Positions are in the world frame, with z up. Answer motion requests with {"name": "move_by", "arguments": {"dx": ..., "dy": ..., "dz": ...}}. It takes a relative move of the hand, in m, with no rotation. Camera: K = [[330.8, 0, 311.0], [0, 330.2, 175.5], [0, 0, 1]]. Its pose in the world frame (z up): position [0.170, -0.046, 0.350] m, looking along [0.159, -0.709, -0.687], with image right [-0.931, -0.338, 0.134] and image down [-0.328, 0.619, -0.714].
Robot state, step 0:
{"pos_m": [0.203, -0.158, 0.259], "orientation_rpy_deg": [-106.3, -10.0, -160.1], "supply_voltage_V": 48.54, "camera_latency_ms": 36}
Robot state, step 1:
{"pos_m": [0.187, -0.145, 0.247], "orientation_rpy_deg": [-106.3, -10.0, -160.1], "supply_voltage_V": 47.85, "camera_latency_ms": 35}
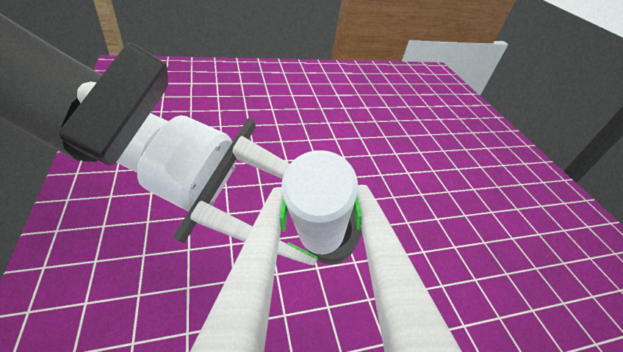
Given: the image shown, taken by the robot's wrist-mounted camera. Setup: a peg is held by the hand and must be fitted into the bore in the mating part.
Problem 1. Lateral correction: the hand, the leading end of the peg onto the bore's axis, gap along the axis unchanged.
{"name": "move_by", "arguments": {"dx": -0.003, "dy": -0.009, "dz": 0.005}}
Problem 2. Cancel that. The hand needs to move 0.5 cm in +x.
{"name": "move_by", "arguments": {"dx": 0.005, "dy": 0.000, "dz": 0.000}}
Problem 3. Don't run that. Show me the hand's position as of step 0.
[0.203, -0.158, 0.259]
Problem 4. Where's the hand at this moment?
[0.187, -0.145, 0.247]
